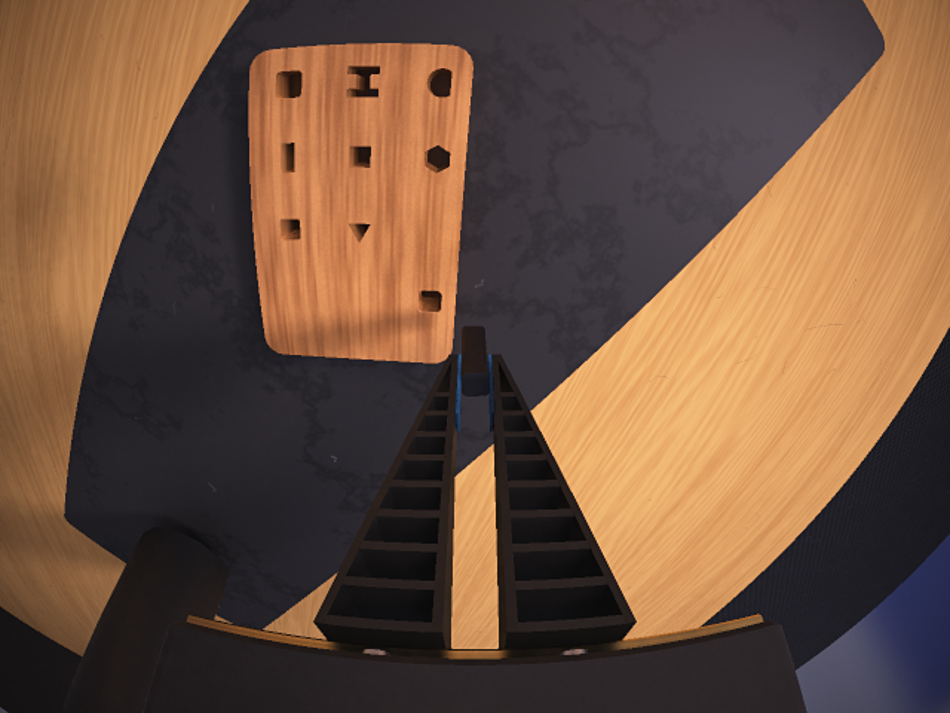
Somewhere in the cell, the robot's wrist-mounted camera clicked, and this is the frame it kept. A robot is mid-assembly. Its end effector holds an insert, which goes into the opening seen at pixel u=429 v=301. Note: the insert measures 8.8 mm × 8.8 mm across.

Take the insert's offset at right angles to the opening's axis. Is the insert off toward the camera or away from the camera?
away from the camera
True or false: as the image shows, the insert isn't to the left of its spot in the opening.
True
